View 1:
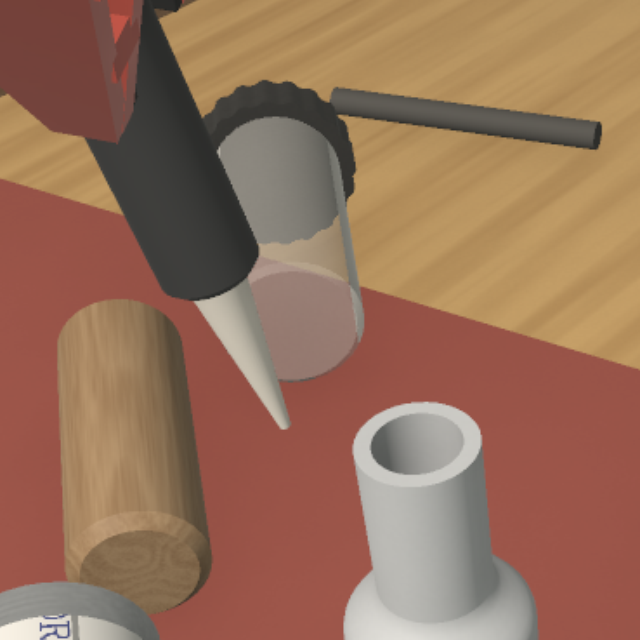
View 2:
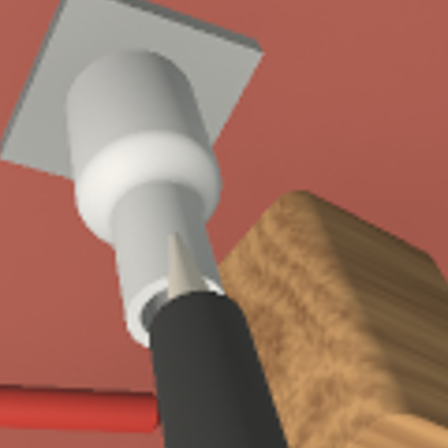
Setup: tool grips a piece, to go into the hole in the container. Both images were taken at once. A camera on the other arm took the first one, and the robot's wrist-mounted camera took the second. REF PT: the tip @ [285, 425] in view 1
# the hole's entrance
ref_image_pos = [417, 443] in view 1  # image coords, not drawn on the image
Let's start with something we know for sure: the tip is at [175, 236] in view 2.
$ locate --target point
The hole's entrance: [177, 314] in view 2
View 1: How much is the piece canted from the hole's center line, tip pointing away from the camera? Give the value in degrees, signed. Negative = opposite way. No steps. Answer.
-2

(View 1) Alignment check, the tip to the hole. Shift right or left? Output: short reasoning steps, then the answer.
Tip at [285, 425], hole at [417, 443]
Gap along the axis ≈ 1.2 mm
Pushed straight in, it lands at [287, 434]
Its miss has a component of 126.4 px left
Scale that way ≈ 9.14 px/mm
Offset = 126.4 / 9.14 = 13.8 mm
=> right

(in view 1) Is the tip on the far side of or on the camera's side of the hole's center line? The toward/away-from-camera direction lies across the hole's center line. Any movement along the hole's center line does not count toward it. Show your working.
View 1: tip at [285, 425], hole at [417, 443]
View 2: tip at [175, 236], hole at [177, 314]
Let g be the gap along the axis, d the offset away from view 1's camera, and s the offset to the right in view 1
s ≈ -13.8 mm
In view 1 it looks 3.8 mm out along the axis: 0.76 g + 0.65 d + 0.04 s = 3.8
In view 2 it looks 1.9 mm across the axis (right is positive): 0.97 d + 0.23 s = 1.9
Solving: g = 1.3 mm, d = 5.2 mm
=> far side

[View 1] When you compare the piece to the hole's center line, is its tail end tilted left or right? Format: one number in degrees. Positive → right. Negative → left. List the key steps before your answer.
Tip at [285, 425]
30 mm back along its center line: [174, 192]
If it were straight, that would be at [234, 183]
The difference has a component of 61.0 px left
At about 10.56 px/mm, that's 61.0 / 10.56 = 5.8 mm
Its tail end leans asin(5.8 / 30) = 11° that way, so its tip points right
=> -11

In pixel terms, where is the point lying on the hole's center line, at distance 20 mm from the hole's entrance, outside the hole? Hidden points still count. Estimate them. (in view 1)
[397, 289]

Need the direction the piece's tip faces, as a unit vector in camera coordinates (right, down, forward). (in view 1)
[0.26, 0.68, 0.69]

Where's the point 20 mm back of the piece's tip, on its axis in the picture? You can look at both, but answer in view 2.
[196, 326]

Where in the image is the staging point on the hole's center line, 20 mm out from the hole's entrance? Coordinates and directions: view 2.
[204, 432]

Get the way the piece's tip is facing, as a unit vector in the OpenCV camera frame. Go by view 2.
[-0.10, -0.37, 0.92]

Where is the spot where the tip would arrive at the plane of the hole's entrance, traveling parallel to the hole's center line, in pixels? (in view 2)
[173, 230]

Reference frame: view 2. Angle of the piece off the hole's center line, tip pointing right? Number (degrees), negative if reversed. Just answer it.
0
